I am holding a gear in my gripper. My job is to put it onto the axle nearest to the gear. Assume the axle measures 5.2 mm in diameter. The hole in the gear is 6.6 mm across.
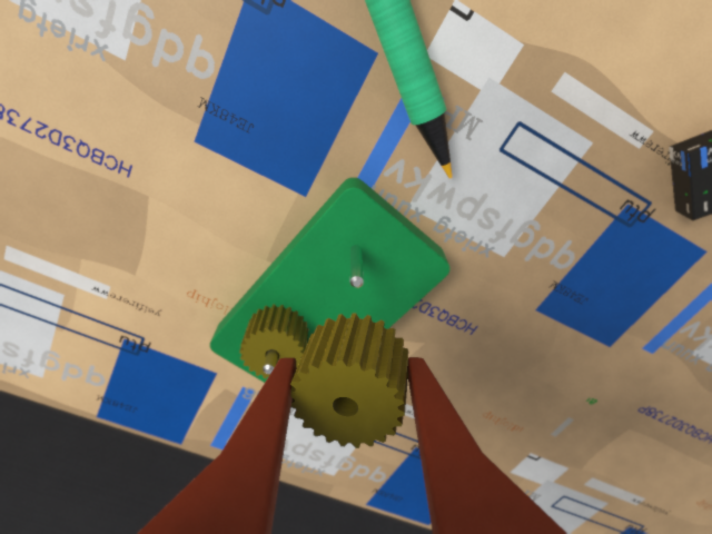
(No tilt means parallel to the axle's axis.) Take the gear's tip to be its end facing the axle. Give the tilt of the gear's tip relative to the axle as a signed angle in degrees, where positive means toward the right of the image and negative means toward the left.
+10°

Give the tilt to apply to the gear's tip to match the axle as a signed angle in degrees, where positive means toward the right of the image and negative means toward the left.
-10°

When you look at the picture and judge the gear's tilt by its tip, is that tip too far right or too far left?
The tip is too far right.

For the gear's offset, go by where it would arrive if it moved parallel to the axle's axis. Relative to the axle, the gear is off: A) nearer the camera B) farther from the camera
A

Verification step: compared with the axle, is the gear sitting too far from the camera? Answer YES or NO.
NO

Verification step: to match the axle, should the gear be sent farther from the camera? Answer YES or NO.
YES
